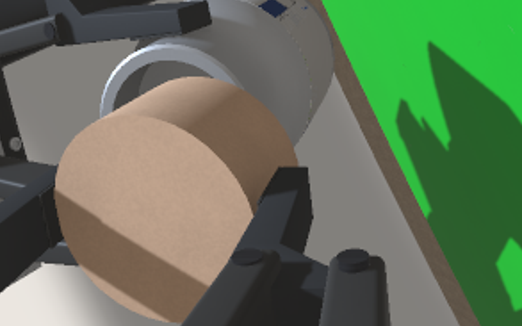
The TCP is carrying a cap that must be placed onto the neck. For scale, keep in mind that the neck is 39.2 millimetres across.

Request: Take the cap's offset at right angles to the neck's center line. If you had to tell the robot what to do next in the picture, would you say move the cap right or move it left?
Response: I'd say move it left.
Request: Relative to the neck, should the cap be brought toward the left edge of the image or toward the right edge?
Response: It should be brought toward the left edge.
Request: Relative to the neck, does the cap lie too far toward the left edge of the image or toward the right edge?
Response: It lies too far toward the right edge.
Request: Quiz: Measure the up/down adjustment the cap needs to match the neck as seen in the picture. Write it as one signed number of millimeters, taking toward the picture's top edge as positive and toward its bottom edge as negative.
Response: +8.9 mm
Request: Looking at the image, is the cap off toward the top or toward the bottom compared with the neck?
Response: It's off toward the bottom of the image.
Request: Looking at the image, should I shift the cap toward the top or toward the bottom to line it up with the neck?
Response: Shift it toward the top of the image.
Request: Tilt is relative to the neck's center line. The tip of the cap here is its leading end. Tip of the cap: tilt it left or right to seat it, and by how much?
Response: Left by 5°
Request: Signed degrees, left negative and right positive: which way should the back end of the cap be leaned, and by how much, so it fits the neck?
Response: +5°
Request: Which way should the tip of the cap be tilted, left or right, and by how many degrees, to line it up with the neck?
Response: Left, 5 degrees
